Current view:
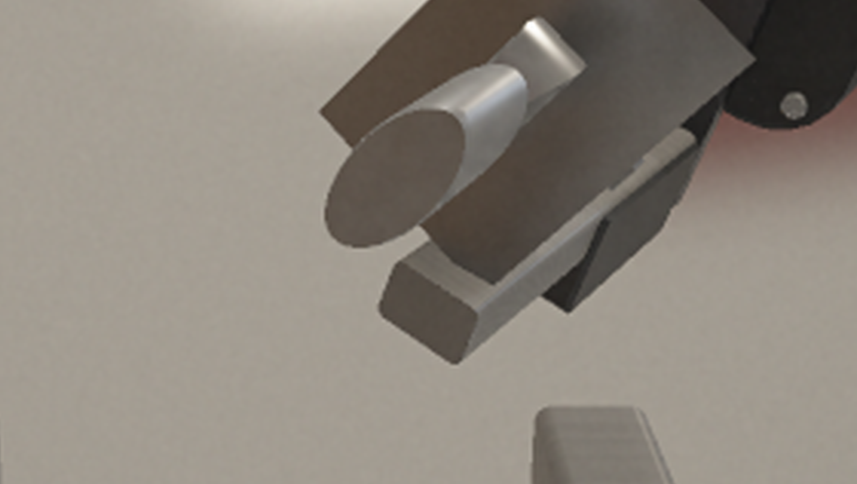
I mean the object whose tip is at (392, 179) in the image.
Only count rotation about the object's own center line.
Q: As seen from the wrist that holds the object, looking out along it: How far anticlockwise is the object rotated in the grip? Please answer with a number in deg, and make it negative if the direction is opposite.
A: 22
